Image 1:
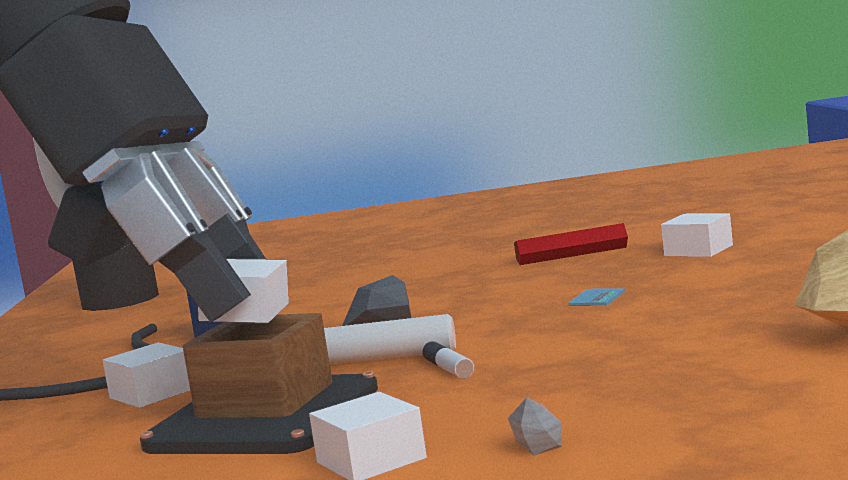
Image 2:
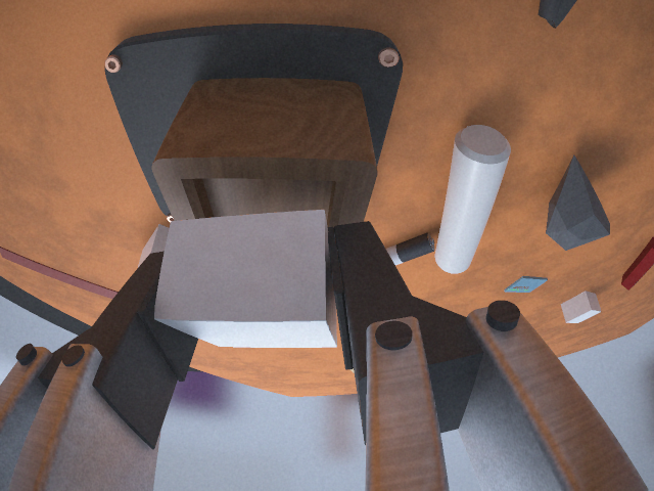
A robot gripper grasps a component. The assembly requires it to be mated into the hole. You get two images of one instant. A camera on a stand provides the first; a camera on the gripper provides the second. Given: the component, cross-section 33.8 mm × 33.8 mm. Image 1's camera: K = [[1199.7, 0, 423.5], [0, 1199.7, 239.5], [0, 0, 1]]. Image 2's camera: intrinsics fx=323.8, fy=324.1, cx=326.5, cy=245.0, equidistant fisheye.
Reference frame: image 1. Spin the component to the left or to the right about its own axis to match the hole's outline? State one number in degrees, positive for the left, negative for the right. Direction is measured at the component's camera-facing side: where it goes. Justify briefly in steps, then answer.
Across its leading end, its midline runs from (211, 311) to (278, 312)
Matched to the hole, that would run from (213, 309) to (276, 314)
So it's rolled about 10° to the right
Answer: 10

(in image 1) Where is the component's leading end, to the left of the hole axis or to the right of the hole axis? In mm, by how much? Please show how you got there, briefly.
Leading end at (244, 312), hole at (253, 329)
Gap along the axis ≈ 8.7 mm
Pushed straight in, it lands at (247, 329)
Its miss has a component of 5.9 px to the left
Scale that way ≈ 2.1 px/mm
Offset = 5.9 / 2.1 = 2.8 mm
Answer: Left, 2.8 mm

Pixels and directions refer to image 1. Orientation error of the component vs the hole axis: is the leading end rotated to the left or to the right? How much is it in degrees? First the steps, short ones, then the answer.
Leading end at (244, 312)
20 mm back along its center line: (242, 271)
If it were straight, that would be at (237, 271)
The difference has a component of 4.4 px to the right
At about 2.12 px/mm, that's 4.4 / 2.12 = 2.1 mm
Its tail end leans asin(2.1 / 20) = 6° that way, so its leading end points to the left
Answer: Left, 6°

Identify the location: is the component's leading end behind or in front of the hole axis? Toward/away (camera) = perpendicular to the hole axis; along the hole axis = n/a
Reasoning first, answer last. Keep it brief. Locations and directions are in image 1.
Image 1: leading end at (244, 312), hole at (253, 329)
Image 2: leading end at (262, 249), hole at (266, 228)
Let g be the gap along the axis, d the offset away from image 1's camera, and s the offset to the right in image 1
s ≈ -2.8 mm
In image 1 it looks 8.8 mm out along the axis: 0.97 g + 0.23 d = 8.8
In image 2 it looks -0.3 mm across the axis (right is positive): 0.79 d + 0.61 s = -0.3
Solving: g = 8.6 mm, d = 1.8 mm
Answer: Behind

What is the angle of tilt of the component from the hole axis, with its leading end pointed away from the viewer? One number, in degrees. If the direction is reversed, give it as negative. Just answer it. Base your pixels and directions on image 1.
3

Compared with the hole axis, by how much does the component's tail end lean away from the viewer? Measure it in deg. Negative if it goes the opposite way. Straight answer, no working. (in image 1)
-3

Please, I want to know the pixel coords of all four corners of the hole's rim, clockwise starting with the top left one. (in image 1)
(204, 340), (239, 320), (301, 317), (268, 338)

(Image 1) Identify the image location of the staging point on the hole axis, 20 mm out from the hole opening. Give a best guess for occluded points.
(246, 288)

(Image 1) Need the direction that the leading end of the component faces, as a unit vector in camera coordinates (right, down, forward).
[0.02, 0.98, 0.22]

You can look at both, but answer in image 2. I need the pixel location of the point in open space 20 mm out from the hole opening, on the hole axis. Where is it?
(260, 296)

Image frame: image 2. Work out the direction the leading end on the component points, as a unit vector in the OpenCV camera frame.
[-0.02, -0.90, 0.43]

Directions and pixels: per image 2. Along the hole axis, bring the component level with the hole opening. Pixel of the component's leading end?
(265, 221)

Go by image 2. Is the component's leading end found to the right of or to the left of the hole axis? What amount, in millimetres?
Left, 0.4 mm

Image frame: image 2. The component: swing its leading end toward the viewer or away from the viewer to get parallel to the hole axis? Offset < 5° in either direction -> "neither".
Away
